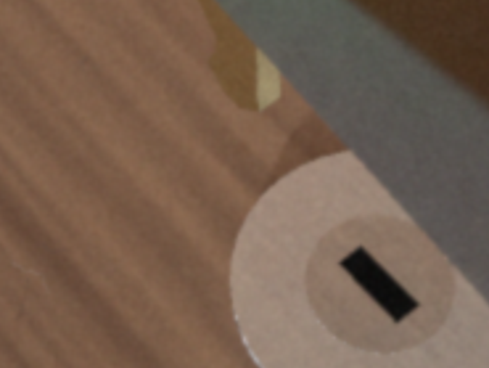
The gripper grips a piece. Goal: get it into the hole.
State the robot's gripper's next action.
Move the piece 10.7 mm to the right and 7.2 mm toward the viewer. Then push it straight in.
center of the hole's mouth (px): (378, 283)
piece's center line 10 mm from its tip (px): (238, 36)
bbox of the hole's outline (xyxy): [337, 244, 421, 324]
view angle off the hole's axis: 18°
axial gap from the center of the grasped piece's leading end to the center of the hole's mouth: 27.2 mm
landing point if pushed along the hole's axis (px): (254, 207)
